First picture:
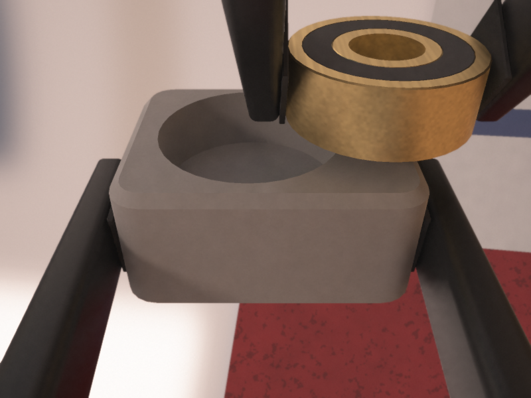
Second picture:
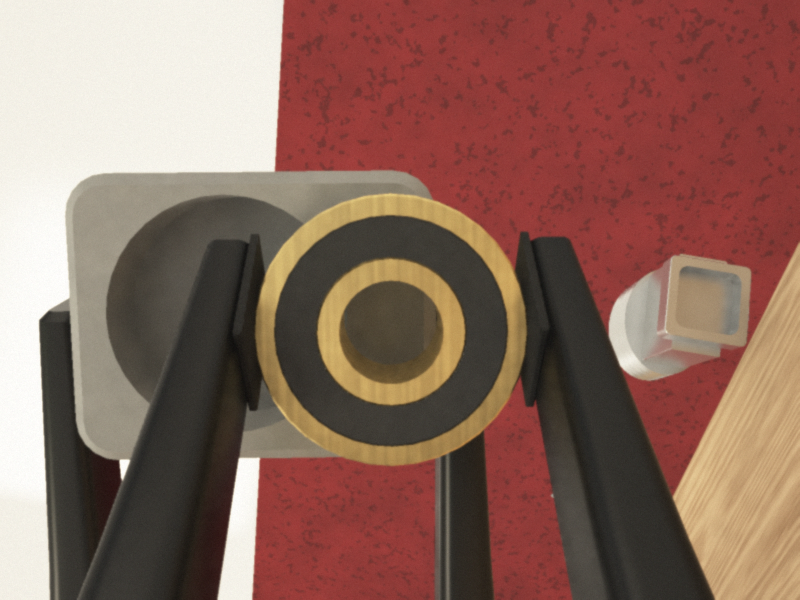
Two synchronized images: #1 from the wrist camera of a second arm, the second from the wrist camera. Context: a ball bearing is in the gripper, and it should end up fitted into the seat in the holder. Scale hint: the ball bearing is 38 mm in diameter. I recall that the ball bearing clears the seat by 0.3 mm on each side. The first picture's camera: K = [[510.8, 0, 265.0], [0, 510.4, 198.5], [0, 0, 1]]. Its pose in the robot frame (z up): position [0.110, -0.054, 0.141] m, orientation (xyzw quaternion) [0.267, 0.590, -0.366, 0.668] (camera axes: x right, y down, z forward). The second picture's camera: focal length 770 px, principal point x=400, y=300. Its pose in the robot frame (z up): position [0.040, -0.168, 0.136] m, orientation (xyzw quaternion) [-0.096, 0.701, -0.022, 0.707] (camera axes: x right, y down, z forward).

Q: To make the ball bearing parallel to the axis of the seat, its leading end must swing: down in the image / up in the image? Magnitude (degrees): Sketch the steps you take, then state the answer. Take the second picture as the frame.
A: Leading end at x=390, y=319
10 mm back along its center line: x=391, y=328
If it were straight, that would be at x=391, y=328
The difference has a component of 0.0 px down in the image
At about 6.92 px/mm, that's 0.0 / 6.92 = 0.0 mm
Its tail end leans asin(0.0 / 10) = 0° that way
Answer: 0°
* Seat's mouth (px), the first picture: x=249, y=131
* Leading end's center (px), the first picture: x=377, y=112
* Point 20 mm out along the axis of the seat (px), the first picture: x=248, y=38
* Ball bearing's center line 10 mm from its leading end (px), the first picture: x=383, y=66
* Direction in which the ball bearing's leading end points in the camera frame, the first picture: [0.00, 0.80, 0.60]
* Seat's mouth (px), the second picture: x=226, y=315
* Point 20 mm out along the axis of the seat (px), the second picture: x=196, y=334
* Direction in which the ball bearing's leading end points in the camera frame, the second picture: [-0.02, -0.11, 0.99]
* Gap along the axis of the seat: 4.5 mm
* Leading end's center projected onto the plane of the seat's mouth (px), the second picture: x=390, y=315
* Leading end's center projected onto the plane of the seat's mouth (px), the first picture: x=374, y=131
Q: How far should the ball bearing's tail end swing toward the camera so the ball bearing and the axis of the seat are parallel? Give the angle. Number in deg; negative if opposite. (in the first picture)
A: 0
